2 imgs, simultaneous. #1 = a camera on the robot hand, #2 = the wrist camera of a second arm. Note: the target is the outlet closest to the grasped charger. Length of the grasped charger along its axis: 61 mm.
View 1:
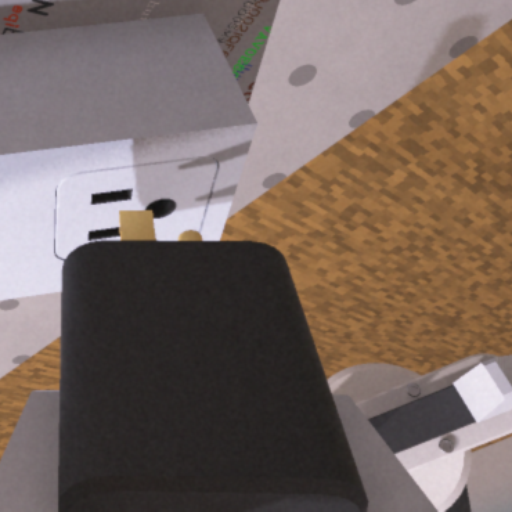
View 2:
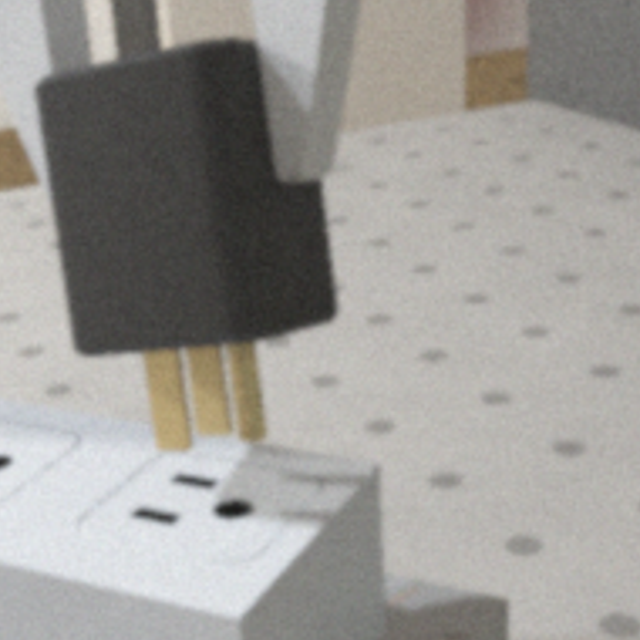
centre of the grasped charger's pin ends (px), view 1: [159, 237]
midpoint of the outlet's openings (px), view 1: [133, 212]
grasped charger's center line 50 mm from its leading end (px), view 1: [193, 472]
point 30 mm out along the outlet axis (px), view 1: [173, 341]
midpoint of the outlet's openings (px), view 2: [202, 503]
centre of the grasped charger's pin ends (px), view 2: [222, 441]
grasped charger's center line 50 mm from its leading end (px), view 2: [179, 133]
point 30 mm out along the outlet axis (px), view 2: [185, 333]
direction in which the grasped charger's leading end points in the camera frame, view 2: [0.13, 0.98, 0.12]
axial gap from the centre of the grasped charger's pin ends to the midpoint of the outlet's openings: 9.7 mm
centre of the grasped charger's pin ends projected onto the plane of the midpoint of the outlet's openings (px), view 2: [227, 494]
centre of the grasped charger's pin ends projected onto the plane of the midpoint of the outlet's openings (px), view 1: [146, 198]
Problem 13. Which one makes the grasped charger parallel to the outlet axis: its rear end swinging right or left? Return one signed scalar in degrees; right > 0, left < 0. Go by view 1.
+7
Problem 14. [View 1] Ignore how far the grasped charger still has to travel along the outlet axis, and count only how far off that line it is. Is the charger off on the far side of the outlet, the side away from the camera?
No
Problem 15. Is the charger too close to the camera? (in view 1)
Yes.
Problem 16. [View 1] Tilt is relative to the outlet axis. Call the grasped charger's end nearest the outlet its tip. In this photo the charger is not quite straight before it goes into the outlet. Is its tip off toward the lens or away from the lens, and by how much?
Away from the lens, 16°
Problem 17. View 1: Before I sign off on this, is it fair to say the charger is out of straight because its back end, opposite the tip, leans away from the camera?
No
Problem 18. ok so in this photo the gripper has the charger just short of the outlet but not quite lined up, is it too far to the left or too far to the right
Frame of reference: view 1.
too far to the right
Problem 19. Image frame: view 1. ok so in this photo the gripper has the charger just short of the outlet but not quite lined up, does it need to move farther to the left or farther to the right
farther to the left
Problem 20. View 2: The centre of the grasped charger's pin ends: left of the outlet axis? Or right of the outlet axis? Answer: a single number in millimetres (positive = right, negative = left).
+4.3
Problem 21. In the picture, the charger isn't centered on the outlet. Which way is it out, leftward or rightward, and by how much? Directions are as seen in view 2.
Rightward, 4.3 mm
